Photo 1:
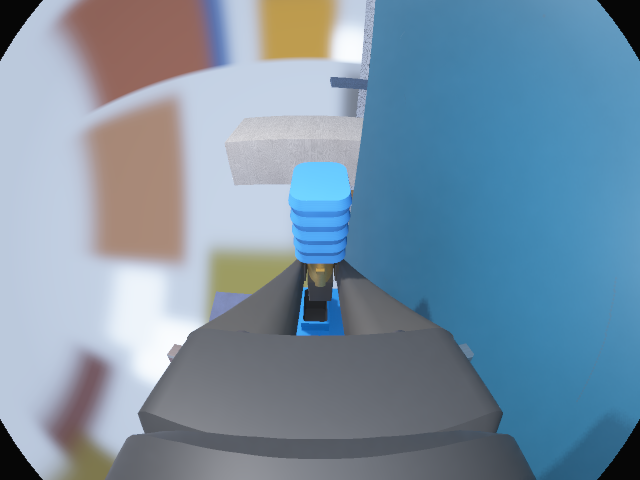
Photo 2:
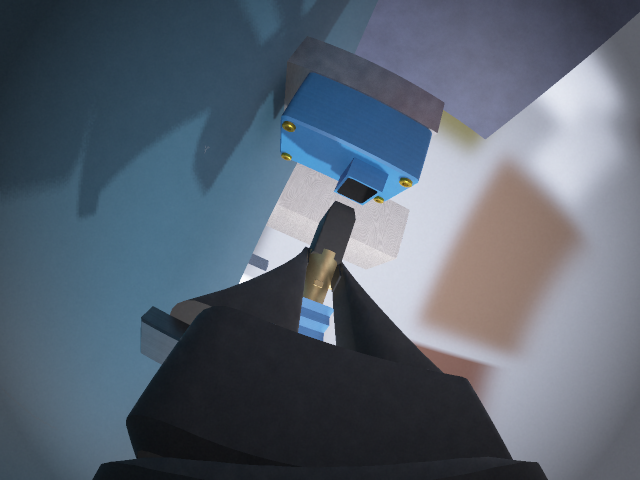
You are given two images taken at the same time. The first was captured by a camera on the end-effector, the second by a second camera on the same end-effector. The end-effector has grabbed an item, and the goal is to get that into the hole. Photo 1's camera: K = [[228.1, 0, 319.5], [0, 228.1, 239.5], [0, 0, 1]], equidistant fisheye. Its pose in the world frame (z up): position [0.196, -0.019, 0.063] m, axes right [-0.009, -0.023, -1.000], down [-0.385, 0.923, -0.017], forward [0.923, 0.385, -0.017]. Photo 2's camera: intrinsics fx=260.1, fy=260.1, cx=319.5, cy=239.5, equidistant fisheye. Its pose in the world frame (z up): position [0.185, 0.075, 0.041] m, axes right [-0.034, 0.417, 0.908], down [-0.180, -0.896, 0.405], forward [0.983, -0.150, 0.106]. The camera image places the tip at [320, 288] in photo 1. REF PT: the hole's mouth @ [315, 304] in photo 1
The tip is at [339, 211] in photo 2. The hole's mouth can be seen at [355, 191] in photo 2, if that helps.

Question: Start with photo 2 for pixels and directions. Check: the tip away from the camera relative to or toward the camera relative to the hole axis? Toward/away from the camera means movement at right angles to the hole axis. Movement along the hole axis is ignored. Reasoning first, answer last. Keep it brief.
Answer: Photo 2: tip at [339, 211], hole at [355, 191]
Photo 1: tip at [320, 288], hole at [315, 304]
Let g be the gap along the axis, d the offset away from photo 2's camera, and s the offset to the right in photo 2
s ≈ -4.0 mm
In photo 2 it looks 13.1 mm out along the axis: 0.94 g + 0.35 d + 0.01 s = 13.1
In photo 1 it looks 11.6 mm out along the axis: 0.57 g + 0.81 d - 0.12 s = 11.6
Solving: g = 12.0 mm, d = 5.3 mm
=> away

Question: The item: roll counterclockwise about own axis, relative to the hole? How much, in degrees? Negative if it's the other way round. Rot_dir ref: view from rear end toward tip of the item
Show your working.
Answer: Across its tip, its midline runs from [330, 207] to [348, 215]
Matched to the hole, that would run from [330, 207] to [348, 215]
So it's rolled about 0°
=> 0

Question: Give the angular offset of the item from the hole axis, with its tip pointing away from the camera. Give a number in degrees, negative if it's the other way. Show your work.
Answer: If it were straight, the item would be seen about 75° from end-on
It's seen about 66° from end-on
Its rear end leans 75 - 66 = 9° toward the camera, so its tip points away from the camera
=> +9

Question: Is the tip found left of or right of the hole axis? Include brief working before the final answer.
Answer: Tip at [339, 211], hole at [355, 191]
Gap along the axis ≈ 12.1 mm
Pushed straight in, it lands at [347, 192]
Its miss has a component of 7.3 px left
Scale that way ≈ 1.81 px/mm
Offset = 7.3 / 1.81 = 4.0 mm
=> left

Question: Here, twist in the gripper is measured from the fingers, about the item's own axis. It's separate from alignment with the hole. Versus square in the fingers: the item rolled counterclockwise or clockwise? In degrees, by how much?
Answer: 0 degrees
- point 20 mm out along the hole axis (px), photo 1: [315, 287]
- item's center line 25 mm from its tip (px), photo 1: [320, 268]
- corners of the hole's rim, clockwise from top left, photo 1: [304, 289], [326, 289], [327, 321], [302, 321]
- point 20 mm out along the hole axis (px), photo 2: [342, 224]
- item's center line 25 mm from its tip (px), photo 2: [324, 252]
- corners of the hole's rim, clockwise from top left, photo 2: [348, 176], [378, 191], [361, 204], [336, 192]
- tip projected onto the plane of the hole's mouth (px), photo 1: [319, 298]

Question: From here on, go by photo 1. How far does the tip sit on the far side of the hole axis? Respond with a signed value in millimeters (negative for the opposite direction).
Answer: +5.8

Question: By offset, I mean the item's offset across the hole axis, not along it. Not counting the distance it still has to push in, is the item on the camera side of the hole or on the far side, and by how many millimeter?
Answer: On the far side, 5.8 mm.

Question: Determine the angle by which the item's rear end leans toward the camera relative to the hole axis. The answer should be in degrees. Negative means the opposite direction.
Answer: +9

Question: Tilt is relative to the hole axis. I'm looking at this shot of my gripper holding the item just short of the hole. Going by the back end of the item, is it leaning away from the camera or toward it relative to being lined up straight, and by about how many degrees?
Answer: Toward the camera, 9°
